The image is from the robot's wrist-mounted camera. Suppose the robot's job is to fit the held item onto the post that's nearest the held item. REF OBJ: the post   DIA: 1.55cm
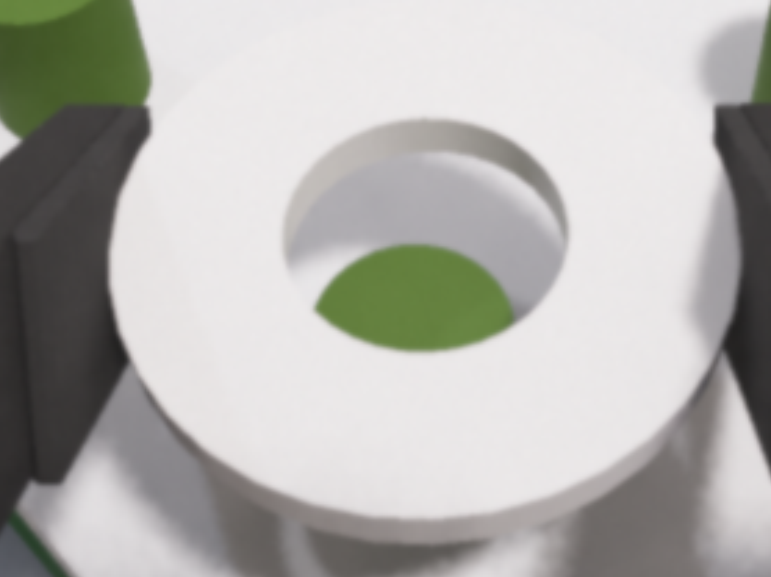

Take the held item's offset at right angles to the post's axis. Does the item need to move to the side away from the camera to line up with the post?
No

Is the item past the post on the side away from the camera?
Yes

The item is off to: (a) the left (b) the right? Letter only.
b

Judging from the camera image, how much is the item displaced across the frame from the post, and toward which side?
1 mm toward the right

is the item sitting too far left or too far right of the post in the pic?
too far right
